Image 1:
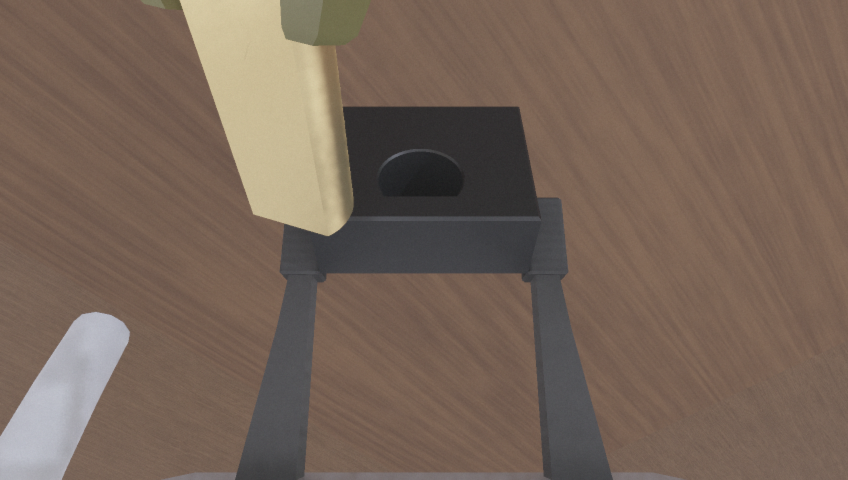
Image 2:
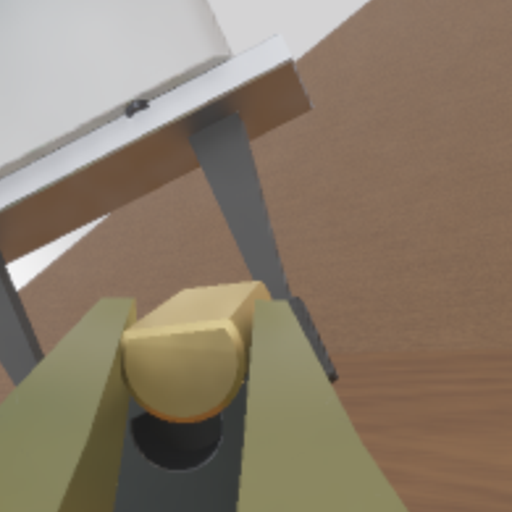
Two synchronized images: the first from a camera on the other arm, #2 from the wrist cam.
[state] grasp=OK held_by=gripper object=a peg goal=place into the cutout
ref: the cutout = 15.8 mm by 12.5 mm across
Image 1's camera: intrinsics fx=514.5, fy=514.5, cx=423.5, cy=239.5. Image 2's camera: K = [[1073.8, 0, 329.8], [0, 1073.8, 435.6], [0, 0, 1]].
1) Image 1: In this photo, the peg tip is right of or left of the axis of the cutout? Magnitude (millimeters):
left, 20.3 mm
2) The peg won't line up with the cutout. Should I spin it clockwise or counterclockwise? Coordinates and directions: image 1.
Spin it 19° counterclockwise.
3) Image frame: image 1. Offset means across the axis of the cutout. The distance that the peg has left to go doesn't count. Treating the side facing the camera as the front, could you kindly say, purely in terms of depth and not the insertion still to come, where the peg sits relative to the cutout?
In front of it
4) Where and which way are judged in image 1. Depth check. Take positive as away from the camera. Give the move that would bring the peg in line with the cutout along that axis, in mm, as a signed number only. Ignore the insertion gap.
+11.8
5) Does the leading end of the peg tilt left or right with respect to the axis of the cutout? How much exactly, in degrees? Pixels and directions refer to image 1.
left, 1°
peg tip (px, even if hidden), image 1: (304, 209)
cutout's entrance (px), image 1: (420, 177)
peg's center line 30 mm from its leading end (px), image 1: (263, 28)
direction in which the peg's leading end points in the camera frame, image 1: [-0.02, 0.64, 0.77]
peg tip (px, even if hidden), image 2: (226, 311)
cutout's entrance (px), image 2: (176, 427)
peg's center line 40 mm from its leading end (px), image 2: (191, 350)
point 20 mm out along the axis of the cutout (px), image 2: (158, 455)
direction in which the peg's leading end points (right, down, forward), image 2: [0.02, -0.24, 0.97]
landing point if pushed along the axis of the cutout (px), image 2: (230, 306)
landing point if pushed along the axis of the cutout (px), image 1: (312, 237)
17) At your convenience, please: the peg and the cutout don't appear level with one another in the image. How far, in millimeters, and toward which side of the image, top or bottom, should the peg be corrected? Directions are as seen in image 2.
Toward the bottom, 21.2 mm
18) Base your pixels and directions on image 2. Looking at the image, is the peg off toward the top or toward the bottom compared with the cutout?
It's off toward the top of the image.
